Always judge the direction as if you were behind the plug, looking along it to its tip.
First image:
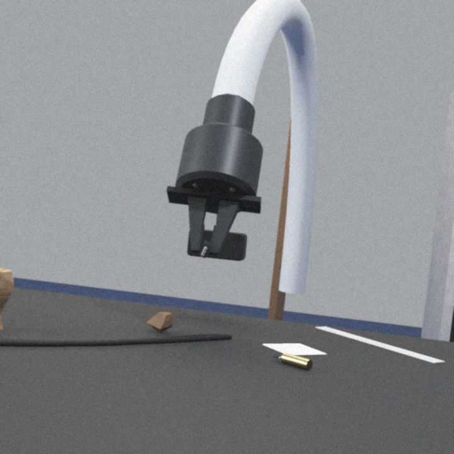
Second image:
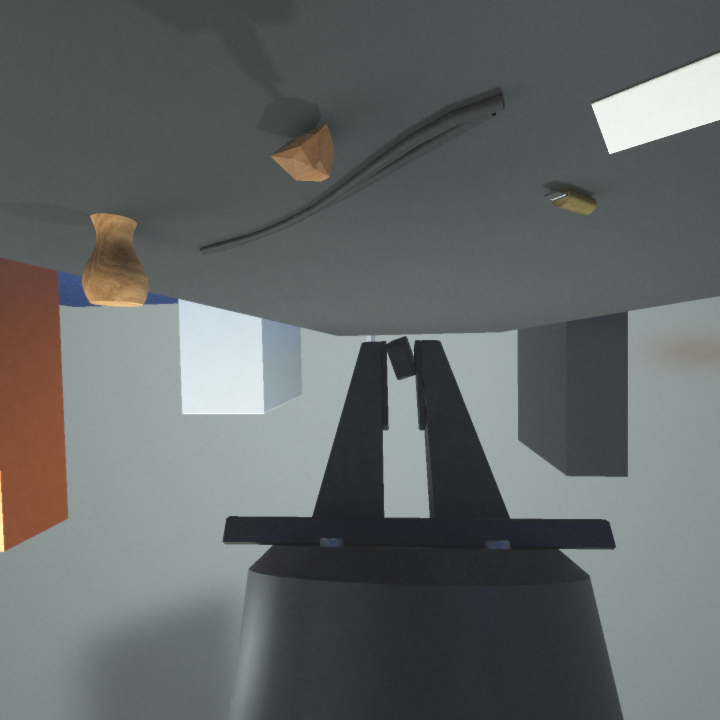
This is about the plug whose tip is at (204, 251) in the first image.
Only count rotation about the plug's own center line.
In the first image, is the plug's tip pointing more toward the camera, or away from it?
Toward
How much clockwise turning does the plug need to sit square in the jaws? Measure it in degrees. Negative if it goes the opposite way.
+18
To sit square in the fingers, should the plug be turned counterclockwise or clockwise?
Clockwise
